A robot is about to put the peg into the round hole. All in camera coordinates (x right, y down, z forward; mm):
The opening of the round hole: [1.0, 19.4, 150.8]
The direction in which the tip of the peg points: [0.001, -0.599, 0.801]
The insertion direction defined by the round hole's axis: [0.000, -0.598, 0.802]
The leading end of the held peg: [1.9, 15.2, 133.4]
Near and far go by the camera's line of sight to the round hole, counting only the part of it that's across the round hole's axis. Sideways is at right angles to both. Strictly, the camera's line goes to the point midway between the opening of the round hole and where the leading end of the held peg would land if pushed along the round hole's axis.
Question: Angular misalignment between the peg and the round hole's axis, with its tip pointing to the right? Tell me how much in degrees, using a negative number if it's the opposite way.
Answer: 0
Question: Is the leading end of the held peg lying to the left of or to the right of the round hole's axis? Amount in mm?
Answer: right, 1.2 mm
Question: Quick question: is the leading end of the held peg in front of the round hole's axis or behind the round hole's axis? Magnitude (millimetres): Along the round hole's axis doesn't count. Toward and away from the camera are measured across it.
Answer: in front, 13.7 mm
